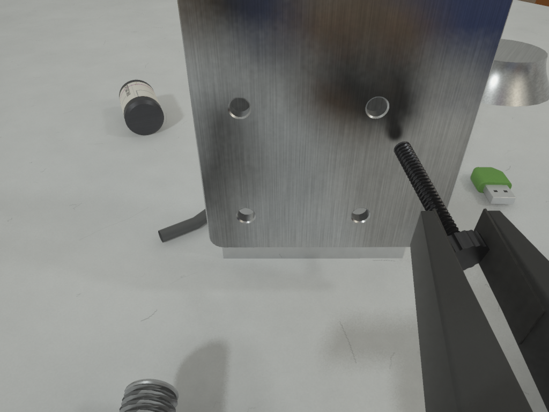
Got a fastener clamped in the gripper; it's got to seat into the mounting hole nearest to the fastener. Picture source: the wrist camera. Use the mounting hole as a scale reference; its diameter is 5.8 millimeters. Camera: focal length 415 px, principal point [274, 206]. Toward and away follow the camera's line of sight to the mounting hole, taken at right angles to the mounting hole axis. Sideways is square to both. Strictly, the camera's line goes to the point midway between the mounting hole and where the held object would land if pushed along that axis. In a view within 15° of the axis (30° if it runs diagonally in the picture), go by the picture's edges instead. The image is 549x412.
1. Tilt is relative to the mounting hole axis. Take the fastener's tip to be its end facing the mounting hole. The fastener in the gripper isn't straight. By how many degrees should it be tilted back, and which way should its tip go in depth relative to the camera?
18°, tip away from the camera

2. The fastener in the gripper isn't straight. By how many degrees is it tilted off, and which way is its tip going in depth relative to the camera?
18°, tip toward the camera

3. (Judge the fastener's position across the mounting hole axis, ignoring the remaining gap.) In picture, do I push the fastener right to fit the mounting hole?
No

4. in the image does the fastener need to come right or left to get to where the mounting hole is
left

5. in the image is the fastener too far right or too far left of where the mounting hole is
too far right

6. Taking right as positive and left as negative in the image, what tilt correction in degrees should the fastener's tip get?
2°

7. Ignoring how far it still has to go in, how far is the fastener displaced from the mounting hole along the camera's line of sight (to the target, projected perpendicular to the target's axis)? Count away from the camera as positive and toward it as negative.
+12.8 mm

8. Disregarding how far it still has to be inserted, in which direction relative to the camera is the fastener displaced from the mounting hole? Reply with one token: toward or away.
away
